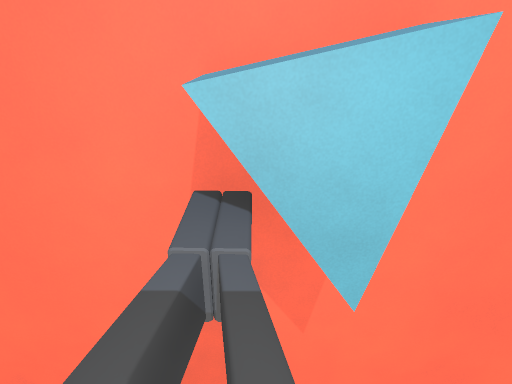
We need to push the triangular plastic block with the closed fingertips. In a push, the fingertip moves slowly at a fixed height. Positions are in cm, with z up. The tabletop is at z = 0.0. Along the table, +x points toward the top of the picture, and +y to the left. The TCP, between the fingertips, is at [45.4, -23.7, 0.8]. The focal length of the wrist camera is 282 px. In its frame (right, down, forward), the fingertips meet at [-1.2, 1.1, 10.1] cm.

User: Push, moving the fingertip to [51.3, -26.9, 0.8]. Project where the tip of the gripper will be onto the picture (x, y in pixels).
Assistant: [333, 36]

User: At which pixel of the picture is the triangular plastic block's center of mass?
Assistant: [329, 147]

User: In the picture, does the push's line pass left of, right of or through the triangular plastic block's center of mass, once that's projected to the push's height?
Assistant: Left of it

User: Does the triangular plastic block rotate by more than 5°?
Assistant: Yes

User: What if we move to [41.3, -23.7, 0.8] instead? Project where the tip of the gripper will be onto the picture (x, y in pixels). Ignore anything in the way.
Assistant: [228, 303]
